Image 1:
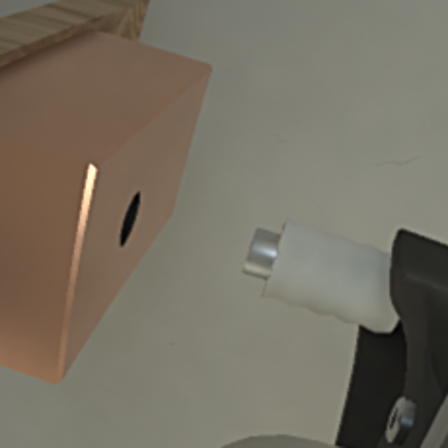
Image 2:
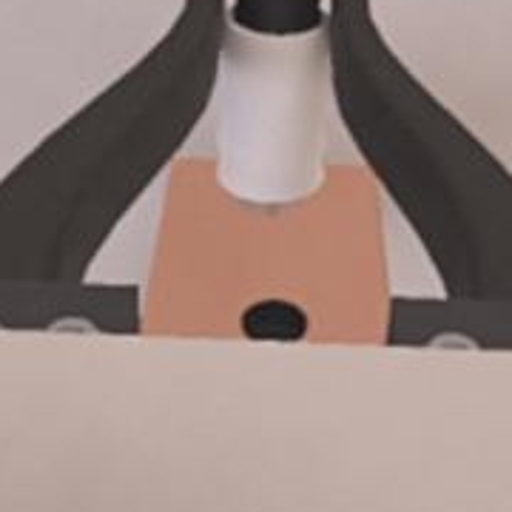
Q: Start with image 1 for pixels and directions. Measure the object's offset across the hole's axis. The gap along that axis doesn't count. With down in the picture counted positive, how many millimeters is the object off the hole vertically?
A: -2 mm

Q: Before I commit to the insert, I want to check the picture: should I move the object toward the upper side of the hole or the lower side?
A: Move it toward the lower side in the picture.

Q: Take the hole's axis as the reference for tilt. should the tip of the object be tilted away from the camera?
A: yes
